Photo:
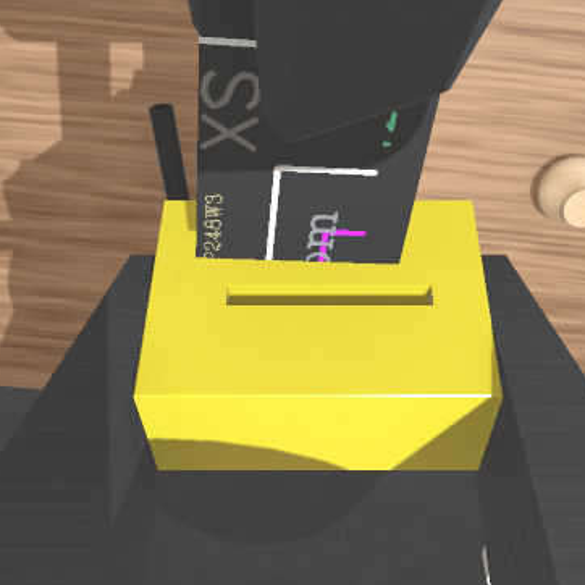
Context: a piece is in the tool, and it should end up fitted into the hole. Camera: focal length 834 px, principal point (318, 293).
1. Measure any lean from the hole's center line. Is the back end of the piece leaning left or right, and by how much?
Right, 7°
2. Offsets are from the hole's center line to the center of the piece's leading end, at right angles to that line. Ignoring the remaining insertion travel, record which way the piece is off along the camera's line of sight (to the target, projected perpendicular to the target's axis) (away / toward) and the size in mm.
Away, 2 mm
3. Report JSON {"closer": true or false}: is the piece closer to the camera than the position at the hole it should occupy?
{"closer": false}
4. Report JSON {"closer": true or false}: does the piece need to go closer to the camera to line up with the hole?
{"closer": true}
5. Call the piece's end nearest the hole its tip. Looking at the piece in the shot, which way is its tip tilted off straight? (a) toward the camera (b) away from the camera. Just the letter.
a
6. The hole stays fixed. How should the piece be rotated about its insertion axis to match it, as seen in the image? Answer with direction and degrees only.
clockwise 4 degrees
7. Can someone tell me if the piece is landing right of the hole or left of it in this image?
It's landing left of it.
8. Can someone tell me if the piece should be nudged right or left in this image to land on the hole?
It should be nudged right.
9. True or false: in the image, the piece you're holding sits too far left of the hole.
True
